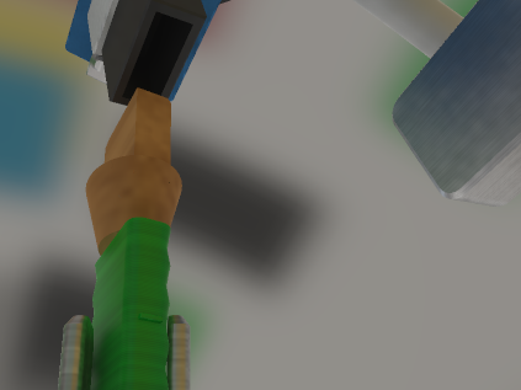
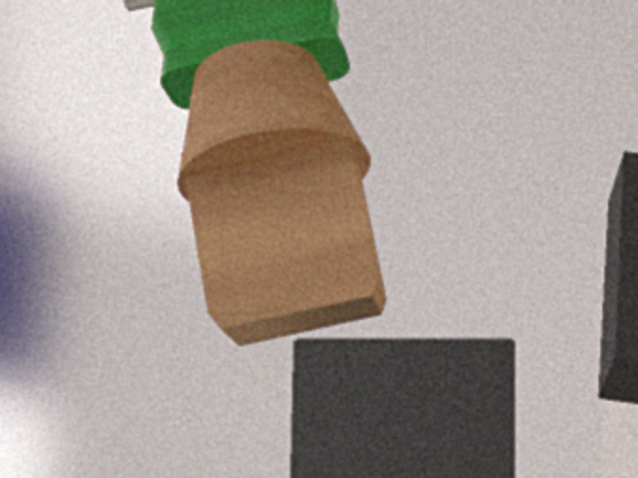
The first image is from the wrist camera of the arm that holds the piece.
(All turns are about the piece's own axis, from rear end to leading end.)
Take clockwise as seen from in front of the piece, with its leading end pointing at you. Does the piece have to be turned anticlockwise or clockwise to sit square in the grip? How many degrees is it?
Clockwise, 26.2°
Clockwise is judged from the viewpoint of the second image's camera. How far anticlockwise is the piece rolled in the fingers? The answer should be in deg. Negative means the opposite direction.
26.2
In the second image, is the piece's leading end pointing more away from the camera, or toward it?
Toward
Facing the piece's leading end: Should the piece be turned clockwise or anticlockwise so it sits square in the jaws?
Clockwise
